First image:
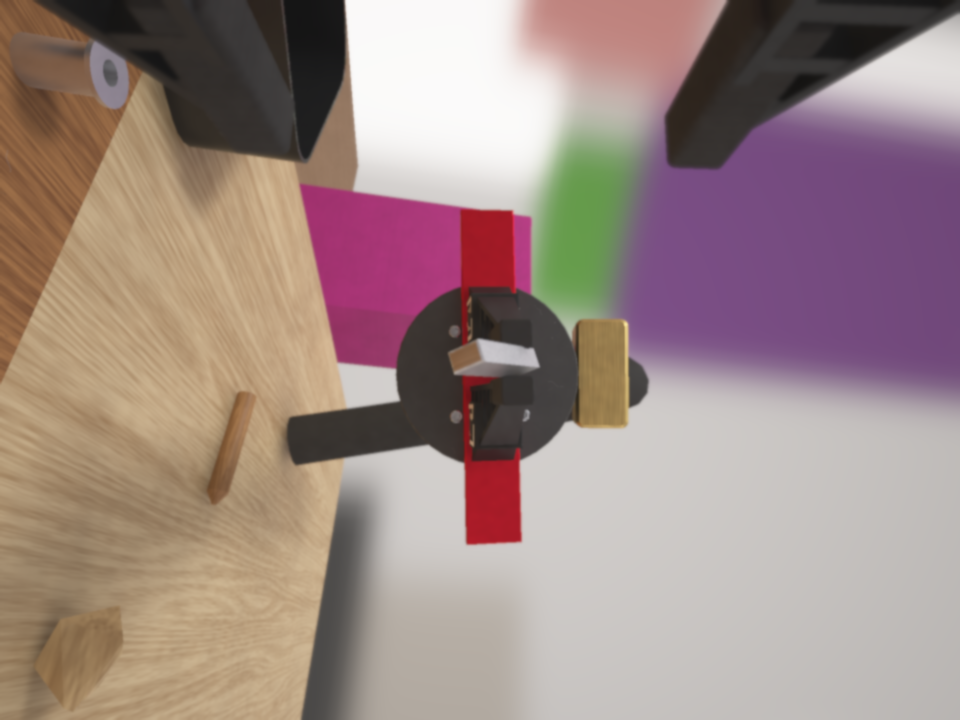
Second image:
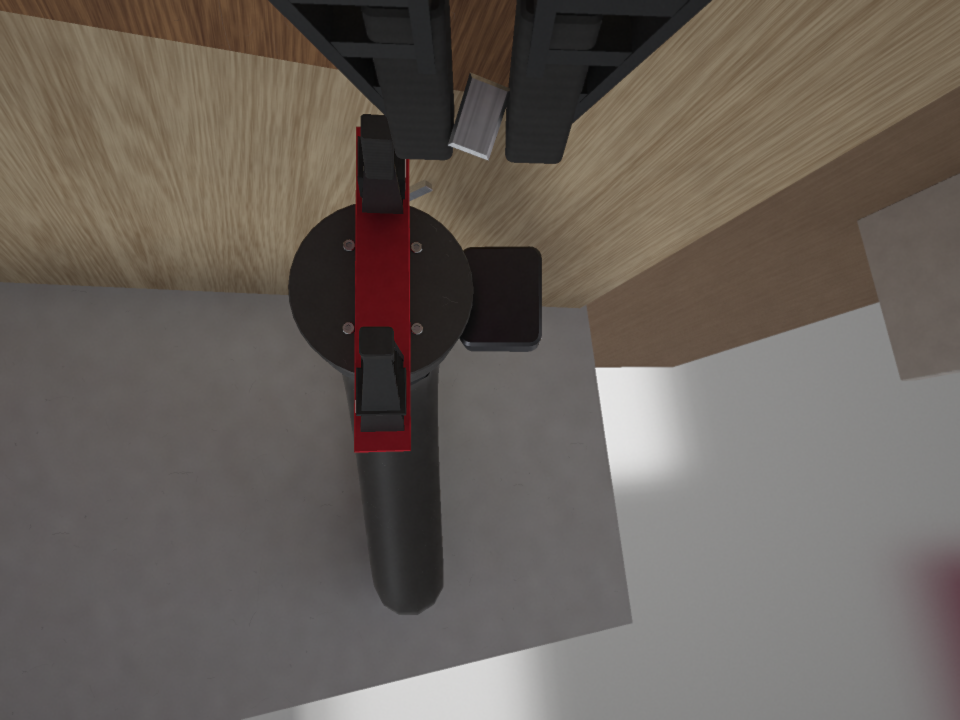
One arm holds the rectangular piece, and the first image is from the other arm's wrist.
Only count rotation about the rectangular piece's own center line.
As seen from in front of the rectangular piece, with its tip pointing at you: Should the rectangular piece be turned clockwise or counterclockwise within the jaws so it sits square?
clockwise
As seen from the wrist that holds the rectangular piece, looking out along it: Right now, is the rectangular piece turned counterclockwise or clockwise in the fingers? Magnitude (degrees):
clockwise, 18°
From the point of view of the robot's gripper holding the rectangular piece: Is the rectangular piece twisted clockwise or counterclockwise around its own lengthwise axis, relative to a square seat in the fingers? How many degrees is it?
clockwise, 18°
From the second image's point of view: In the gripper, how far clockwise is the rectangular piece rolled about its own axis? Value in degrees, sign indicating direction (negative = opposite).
18
